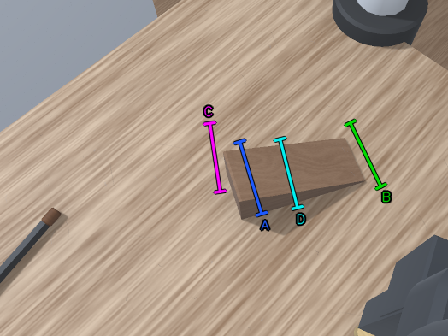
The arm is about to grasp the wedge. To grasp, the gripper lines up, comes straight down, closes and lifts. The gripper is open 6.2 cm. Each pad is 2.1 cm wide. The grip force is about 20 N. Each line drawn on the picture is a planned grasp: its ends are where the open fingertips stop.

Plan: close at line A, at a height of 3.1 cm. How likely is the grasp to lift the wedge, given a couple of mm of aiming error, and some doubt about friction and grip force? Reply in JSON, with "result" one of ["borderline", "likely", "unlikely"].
{"result": "likely"}
